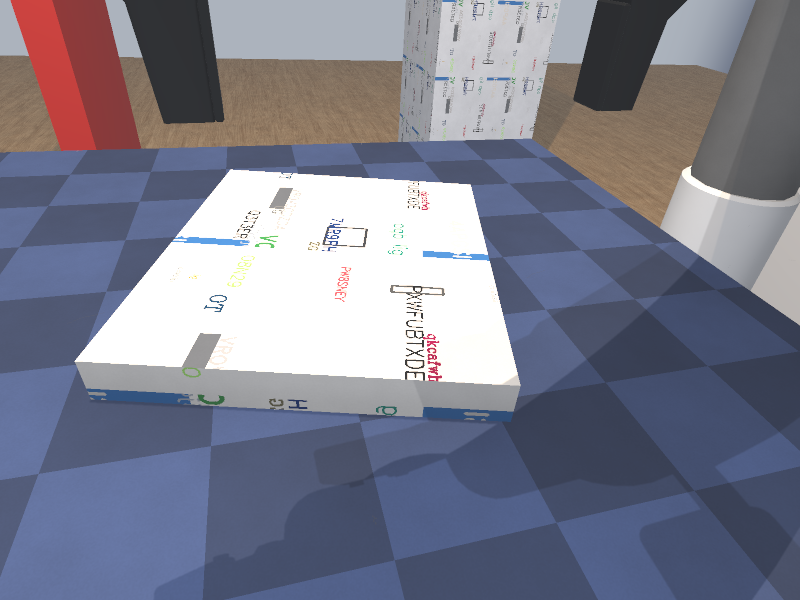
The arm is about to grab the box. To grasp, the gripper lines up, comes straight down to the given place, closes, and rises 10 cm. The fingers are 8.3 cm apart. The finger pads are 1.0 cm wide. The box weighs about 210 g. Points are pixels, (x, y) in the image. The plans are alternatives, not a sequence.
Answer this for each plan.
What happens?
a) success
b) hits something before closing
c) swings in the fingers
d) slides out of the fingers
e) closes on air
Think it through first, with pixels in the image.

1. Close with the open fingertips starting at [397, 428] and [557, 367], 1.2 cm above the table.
Way in: clear.
The fingers overlap it by 1.0 cm from their tips.
They meet a corner or a slope.
That's too steep for friction to hold.
Answer: d

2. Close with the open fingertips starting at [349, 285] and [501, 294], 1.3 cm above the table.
Way in: a finger hits the box at [346, 277].
Answer: b
